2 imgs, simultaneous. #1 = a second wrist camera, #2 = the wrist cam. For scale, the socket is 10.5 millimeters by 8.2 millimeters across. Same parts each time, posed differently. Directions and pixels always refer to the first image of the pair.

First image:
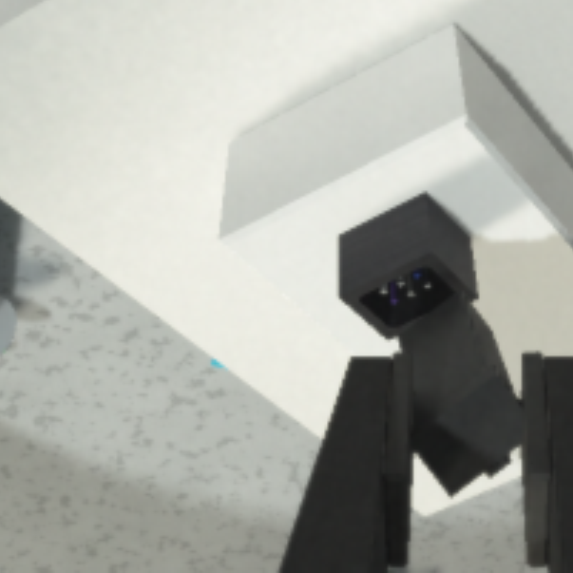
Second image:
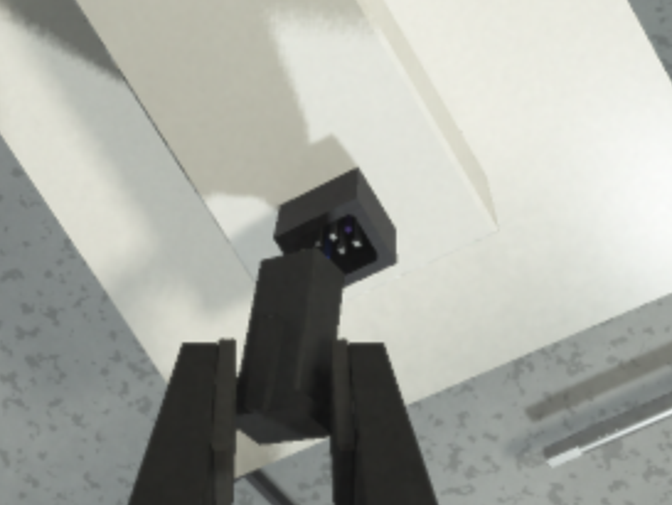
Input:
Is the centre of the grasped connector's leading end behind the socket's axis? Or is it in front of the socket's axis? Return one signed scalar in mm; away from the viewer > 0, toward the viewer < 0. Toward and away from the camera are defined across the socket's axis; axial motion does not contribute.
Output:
0.7

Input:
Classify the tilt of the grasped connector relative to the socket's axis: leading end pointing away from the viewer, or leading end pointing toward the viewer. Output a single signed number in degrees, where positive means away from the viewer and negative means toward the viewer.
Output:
28

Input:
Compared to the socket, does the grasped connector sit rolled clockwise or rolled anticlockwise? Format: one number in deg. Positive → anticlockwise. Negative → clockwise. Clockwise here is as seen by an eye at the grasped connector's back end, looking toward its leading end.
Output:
0

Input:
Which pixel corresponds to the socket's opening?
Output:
(409, 298)

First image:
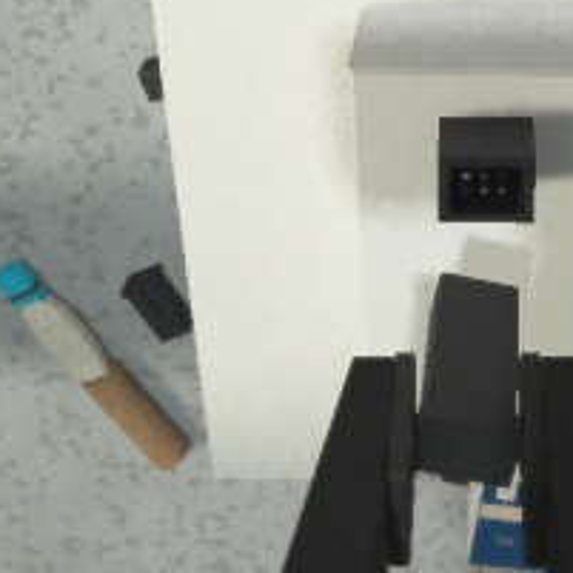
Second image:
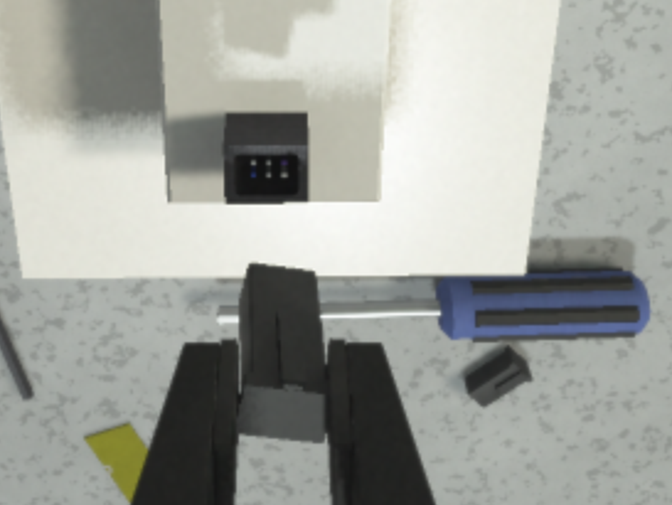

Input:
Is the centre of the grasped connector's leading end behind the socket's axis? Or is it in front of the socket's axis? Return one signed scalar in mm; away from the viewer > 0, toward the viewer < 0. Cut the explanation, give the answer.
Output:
-1.6

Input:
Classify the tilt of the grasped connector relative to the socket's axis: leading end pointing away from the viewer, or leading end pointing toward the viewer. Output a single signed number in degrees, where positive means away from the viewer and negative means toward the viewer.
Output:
0

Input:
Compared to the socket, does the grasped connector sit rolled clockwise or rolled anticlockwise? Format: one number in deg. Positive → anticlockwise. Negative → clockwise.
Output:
-12

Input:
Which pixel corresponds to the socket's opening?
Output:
(486, 190)

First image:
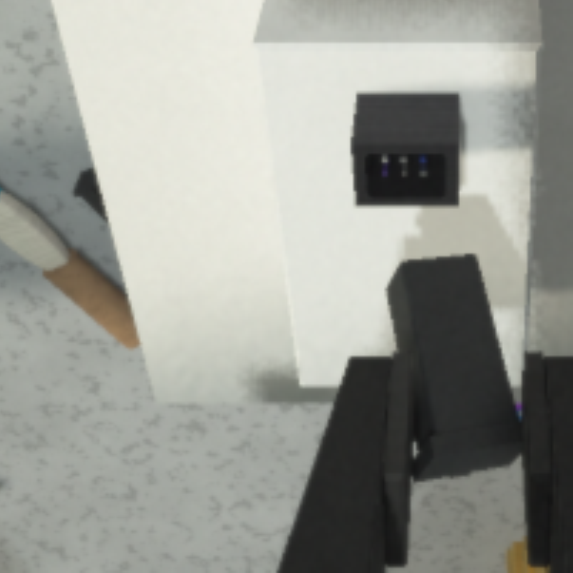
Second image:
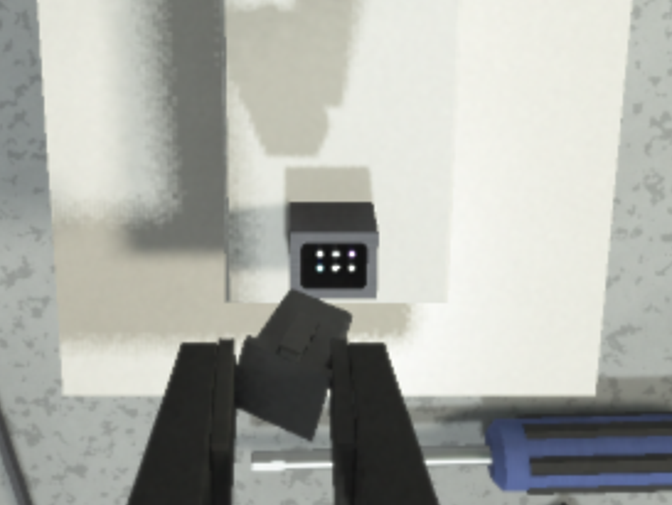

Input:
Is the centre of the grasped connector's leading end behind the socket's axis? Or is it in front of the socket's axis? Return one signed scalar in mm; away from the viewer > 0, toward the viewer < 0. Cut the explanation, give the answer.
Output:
0.0

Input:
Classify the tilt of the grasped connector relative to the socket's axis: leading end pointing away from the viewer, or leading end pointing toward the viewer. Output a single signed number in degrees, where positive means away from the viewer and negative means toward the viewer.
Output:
-15

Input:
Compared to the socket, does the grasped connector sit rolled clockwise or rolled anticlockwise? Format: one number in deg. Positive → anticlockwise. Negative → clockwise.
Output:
-16

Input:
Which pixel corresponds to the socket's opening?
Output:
(406, 176)

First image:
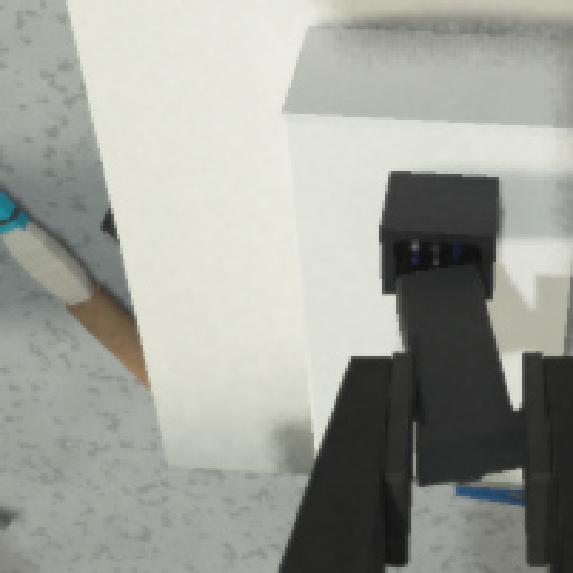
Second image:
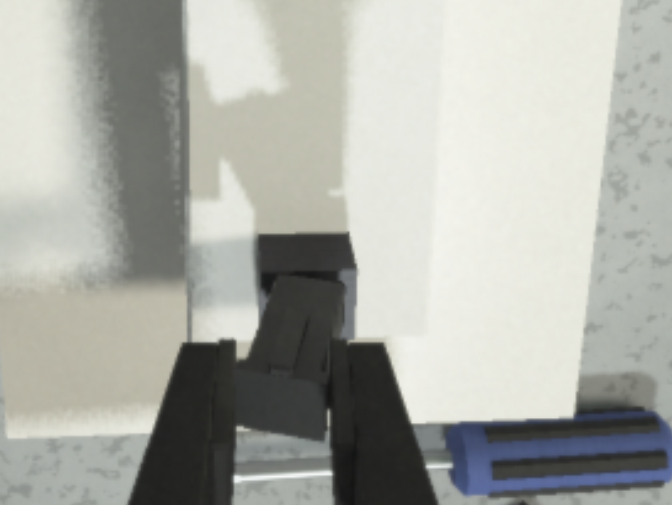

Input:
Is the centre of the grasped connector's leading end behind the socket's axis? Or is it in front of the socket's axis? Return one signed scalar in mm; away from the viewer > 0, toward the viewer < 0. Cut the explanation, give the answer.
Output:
2.0

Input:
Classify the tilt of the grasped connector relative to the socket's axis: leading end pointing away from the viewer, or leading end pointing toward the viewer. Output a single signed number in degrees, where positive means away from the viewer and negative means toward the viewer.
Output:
-1

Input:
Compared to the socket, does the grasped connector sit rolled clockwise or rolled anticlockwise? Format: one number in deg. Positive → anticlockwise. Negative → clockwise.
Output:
-1

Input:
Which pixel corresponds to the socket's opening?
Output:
(437, 266)
